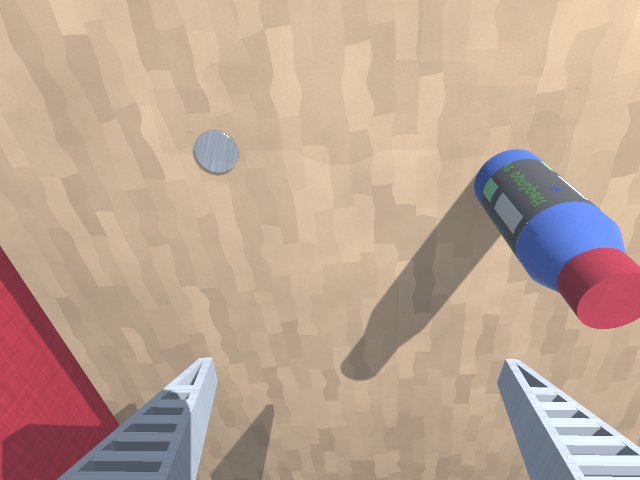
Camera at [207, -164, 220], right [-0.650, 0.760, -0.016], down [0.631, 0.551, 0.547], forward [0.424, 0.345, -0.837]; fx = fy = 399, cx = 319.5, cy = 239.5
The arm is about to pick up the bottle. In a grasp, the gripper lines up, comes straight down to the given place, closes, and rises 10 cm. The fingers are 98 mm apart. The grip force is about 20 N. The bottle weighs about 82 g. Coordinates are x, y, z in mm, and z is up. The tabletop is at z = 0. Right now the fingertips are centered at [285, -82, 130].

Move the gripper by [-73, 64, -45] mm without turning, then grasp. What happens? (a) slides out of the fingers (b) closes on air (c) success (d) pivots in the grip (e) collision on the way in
c

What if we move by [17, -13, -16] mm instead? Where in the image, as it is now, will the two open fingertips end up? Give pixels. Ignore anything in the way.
[170, 342] and [426, 343]

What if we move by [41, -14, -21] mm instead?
[146, 362] and [379, 364]

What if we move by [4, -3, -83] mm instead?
[244, 241] and [432, 240]

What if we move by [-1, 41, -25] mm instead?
[310, 362] and [539, 363]

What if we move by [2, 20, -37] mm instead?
[270, 322] and [494, 323]

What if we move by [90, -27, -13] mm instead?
[60, 419] and [280, 421]

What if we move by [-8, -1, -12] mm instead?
[232, 330] and [506, 331]
